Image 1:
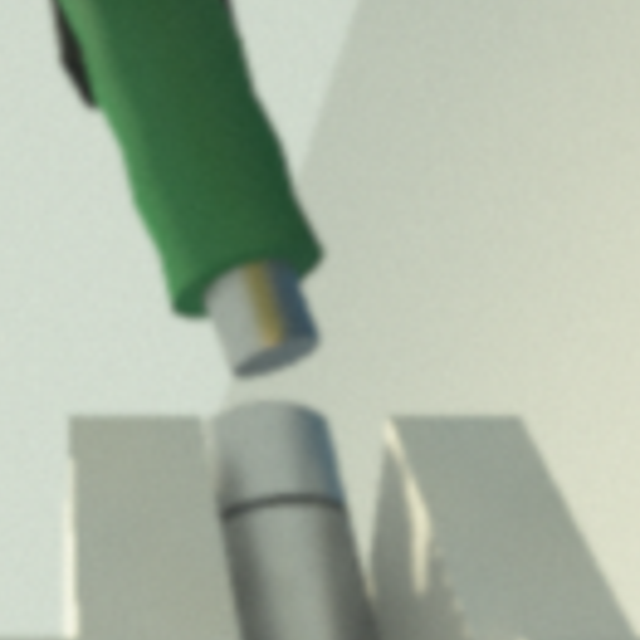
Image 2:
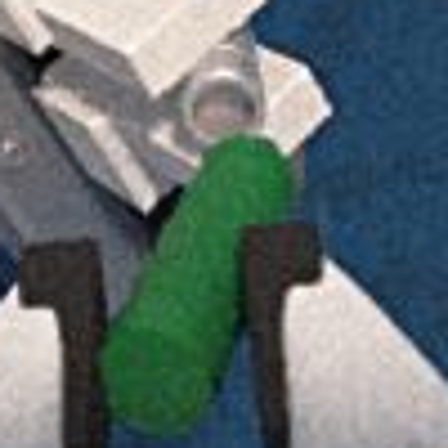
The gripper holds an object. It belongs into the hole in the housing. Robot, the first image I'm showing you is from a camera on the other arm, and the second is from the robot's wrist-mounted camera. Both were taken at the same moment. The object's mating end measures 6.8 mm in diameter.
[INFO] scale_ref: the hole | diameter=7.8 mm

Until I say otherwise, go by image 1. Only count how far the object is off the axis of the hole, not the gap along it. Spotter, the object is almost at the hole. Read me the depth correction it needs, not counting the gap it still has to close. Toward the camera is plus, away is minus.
+3 mm

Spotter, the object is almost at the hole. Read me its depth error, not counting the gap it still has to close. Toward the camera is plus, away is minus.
-3 mm

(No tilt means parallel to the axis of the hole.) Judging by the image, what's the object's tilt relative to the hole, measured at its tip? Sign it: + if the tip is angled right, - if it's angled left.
8°

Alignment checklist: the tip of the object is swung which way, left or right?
right

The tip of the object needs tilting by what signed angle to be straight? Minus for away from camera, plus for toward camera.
+15°

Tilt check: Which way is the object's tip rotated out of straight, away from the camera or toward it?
The tip is rotated 15° away from the camera.
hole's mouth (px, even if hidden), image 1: (250, 439)
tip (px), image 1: (276, 358)
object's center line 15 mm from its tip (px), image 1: (207, 173)
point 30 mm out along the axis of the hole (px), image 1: (181, 99)
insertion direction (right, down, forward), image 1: [0.11, 0.89, -0.45]
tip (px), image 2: (258, 158)
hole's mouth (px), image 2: (223, 112)
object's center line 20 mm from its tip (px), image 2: (219, 241)
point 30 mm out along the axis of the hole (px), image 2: (240, 254)
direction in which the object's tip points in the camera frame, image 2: [0.31, -0.25, 0.92]
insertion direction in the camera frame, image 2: [0.03, -0.33, 0.94]
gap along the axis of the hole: 8 mm
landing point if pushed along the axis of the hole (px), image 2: (253, 126)
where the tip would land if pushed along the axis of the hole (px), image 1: (296, 451)
